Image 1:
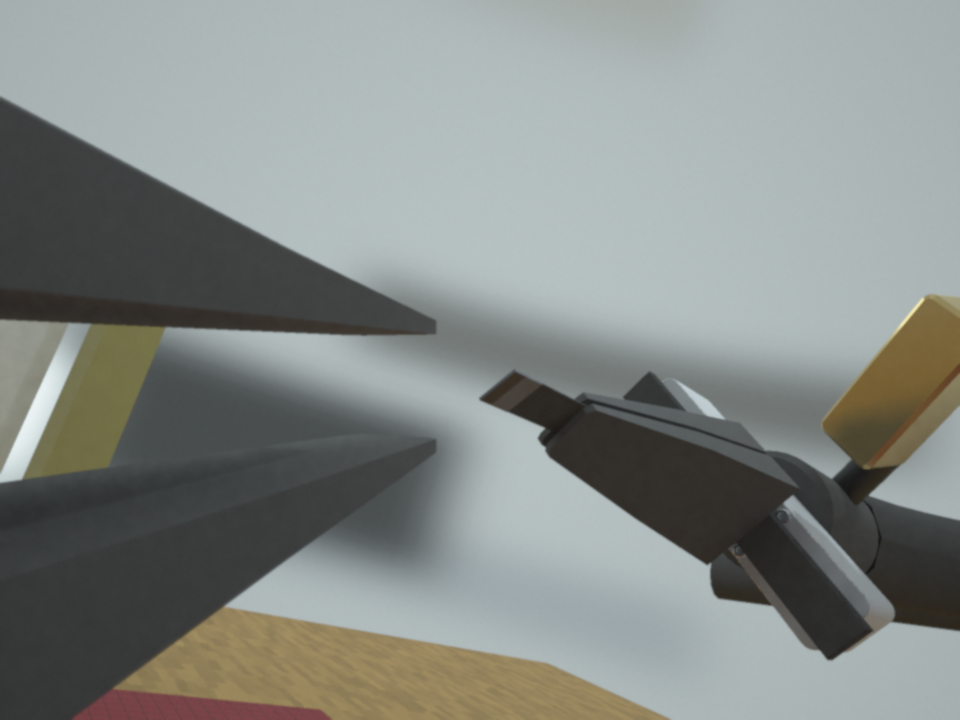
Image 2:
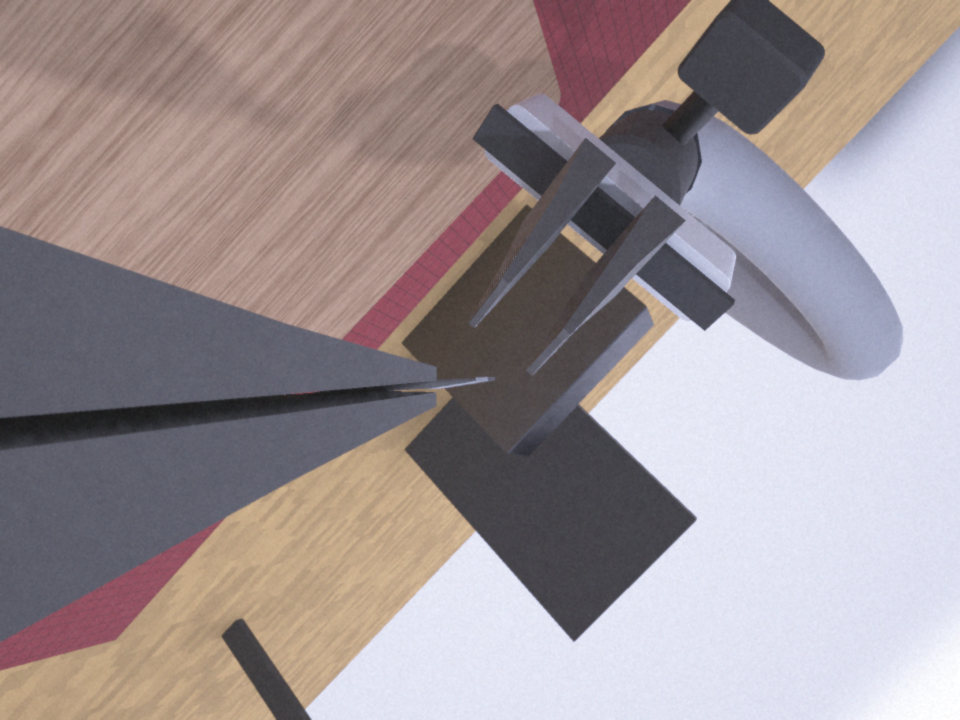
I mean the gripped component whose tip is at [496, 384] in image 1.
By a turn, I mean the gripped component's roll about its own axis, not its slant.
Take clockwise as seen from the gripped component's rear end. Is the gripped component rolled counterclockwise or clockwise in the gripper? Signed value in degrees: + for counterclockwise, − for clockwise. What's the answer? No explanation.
9
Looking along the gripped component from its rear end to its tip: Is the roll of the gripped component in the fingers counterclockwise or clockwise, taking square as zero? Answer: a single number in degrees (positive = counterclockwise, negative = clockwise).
9
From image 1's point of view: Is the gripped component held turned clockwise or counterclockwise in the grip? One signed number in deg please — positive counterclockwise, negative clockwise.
-9
